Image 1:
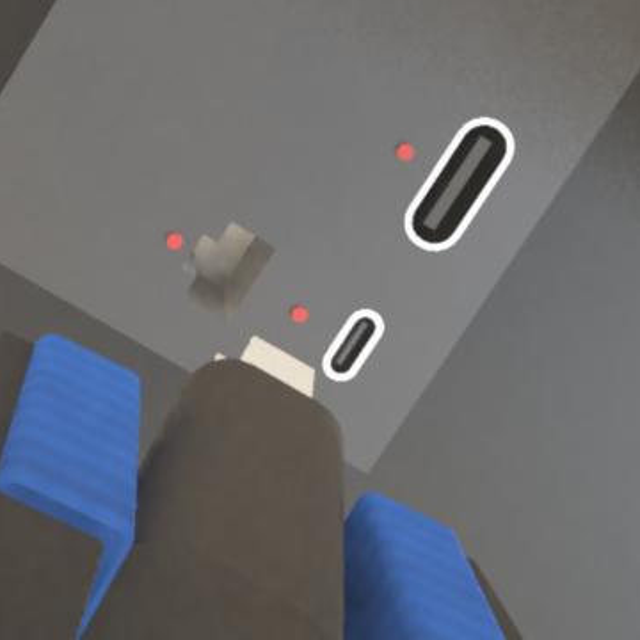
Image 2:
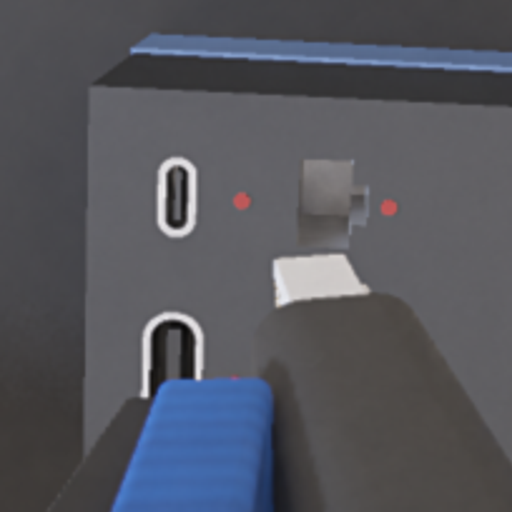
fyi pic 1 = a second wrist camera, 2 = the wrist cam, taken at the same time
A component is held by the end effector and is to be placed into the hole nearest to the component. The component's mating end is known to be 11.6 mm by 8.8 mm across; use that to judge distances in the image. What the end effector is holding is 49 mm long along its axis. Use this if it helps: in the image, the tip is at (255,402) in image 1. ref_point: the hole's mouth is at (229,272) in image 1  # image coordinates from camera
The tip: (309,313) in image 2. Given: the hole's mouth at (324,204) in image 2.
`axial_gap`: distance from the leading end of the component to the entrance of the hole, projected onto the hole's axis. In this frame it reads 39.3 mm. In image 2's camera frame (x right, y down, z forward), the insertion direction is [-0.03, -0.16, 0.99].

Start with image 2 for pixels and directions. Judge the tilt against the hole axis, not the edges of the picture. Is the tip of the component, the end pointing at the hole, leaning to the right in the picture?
No

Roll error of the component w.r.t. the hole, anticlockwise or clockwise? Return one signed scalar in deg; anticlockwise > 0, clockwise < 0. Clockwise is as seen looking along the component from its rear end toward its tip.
+3

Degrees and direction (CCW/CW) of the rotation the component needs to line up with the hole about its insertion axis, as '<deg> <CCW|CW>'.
3 CW

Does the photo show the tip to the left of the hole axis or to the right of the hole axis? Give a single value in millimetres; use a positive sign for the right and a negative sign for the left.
-0.5

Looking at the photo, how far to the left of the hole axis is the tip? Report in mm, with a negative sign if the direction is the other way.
+0.5

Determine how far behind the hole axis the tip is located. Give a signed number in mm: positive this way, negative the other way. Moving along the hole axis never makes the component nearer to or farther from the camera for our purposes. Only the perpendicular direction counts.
-0.5
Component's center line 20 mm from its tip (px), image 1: (235,483)
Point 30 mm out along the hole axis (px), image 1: (246,359)
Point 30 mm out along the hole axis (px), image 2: (317,284)
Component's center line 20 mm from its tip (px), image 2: (348,408)
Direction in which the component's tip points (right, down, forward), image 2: [-0.22, -0.17, 0.96]
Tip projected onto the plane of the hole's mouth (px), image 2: (321,200)
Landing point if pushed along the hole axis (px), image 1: (230,277)

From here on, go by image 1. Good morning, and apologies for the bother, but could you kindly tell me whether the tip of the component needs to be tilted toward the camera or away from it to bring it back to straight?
Toward

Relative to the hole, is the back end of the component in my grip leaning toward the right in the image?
No

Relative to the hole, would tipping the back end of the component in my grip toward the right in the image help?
Yes
